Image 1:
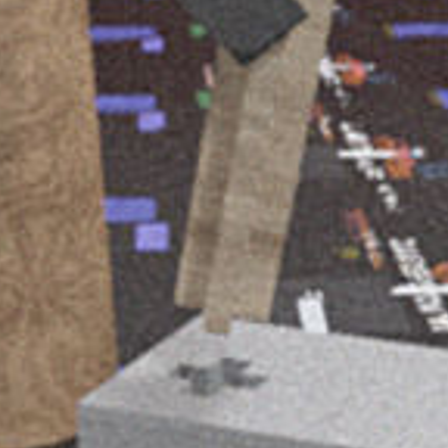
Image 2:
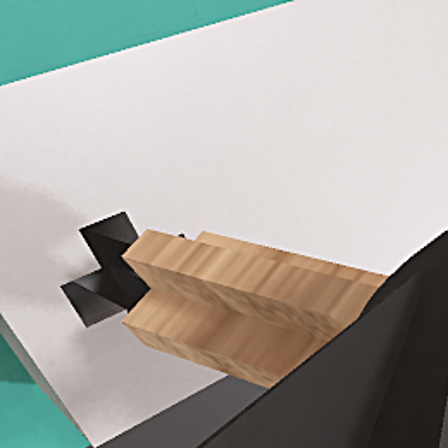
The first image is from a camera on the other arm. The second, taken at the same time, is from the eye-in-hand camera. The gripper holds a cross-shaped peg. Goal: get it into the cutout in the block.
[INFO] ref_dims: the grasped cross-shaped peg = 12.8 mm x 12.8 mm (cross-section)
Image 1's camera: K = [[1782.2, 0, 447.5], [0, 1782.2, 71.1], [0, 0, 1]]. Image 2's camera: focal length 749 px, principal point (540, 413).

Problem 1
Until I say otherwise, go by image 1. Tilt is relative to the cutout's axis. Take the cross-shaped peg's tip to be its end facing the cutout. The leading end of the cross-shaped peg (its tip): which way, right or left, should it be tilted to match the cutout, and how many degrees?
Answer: Right, 9°
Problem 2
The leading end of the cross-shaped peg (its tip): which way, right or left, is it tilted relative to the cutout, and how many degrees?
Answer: Left, 9°
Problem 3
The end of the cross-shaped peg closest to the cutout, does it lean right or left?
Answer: It leans left.
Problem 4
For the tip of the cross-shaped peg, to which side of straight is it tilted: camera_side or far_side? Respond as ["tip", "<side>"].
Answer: ["tip", "far_side"]
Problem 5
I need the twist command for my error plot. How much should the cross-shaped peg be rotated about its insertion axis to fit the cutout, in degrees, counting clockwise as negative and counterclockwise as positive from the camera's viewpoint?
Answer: -18°
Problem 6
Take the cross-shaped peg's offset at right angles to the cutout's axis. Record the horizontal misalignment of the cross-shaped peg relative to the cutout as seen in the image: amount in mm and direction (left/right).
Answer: 0.7 mm right
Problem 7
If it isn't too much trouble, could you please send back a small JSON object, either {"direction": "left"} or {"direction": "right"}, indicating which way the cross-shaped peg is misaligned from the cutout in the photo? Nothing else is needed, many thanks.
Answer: {"direction": "right"}
